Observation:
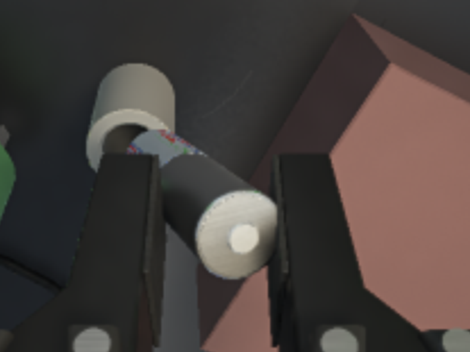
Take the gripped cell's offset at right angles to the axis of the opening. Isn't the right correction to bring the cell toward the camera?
No
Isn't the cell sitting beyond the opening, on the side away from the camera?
No
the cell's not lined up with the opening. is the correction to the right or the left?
to the left
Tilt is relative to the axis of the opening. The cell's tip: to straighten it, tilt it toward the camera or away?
Toward, by 17°.
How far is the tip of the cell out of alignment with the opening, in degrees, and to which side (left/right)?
14 degrees, left
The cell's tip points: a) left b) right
a
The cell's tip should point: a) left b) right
b
